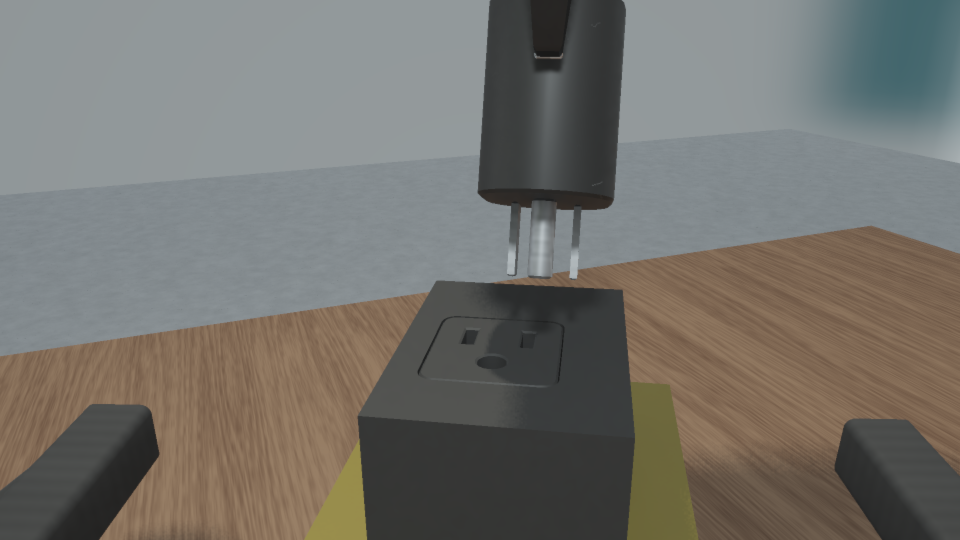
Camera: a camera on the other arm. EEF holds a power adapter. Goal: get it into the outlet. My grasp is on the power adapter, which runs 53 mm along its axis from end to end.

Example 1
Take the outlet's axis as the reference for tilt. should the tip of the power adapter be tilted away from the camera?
yes
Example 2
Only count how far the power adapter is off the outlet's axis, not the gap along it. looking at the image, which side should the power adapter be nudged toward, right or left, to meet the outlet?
left
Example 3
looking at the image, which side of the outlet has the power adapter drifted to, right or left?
right
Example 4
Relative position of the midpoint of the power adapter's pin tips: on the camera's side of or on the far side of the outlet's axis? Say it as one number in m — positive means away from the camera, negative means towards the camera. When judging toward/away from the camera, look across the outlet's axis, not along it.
-0.0010
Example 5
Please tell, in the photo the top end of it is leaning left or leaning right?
right
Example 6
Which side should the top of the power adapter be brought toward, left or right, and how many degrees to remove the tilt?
Left, 3°
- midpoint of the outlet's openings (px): (495, 348)
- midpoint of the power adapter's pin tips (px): (541, 278)
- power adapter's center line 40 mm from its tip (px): (553, 78)
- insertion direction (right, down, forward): [0.01, 0.94, 0.35]
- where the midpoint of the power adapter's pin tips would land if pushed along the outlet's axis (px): (539, 351)
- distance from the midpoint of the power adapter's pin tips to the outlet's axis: 0.0092 m
